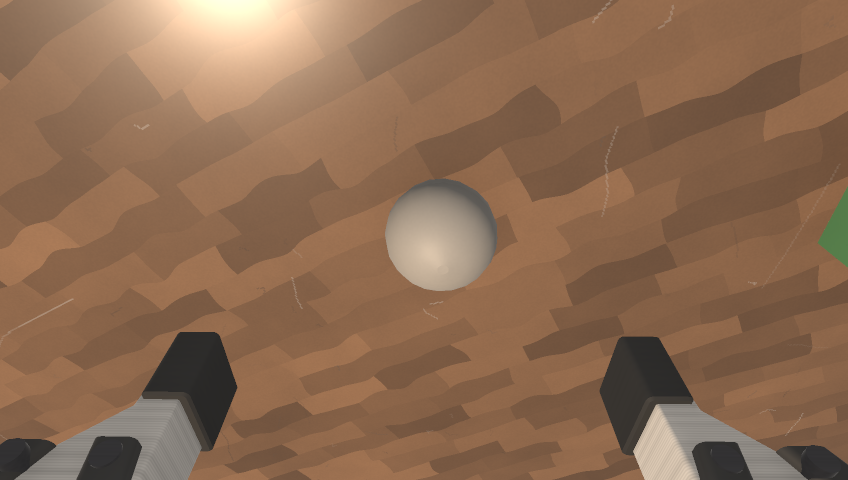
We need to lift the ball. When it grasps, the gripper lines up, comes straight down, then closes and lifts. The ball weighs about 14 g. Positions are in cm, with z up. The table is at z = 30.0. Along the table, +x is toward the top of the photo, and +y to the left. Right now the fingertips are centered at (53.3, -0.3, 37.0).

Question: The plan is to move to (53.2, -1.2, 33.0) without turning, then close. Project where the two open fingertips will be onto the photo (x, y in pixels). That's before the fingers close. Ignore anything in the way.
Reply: (307, 256) and (589, 259)

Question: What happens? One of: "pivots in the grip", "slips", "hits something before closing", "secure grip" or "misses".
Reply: slips

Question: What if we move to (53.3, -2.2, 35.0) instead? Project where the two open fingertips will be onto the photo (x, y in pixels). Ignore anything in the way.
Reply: (328, 299) and (652, 303)

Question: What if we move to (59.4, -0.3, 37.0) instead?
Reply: (127, 80) and (702, 88)

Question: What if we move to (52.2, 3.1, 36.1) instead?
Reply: (114, 364) and (446, 368)

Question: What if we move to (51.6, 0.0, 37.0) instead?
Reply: (233, 409) and (575, 412)
